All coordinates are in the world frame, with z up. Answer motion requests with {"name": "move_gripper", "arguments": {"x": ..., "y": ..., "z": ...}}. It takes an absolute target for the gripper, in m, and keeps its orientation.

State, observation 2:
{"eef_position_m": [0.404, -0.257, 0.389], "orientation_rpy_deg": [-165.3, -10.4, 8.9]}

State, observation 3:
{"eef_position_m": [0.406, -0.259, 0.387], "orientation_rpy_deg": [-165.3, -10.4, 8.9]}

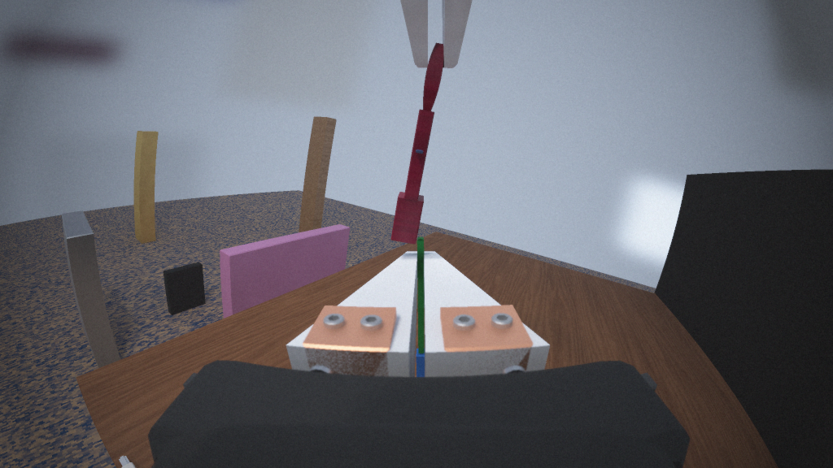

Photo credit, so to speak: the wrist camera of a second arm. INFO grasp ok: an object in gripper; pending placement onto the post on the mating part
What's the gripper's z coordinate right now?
0.387 m
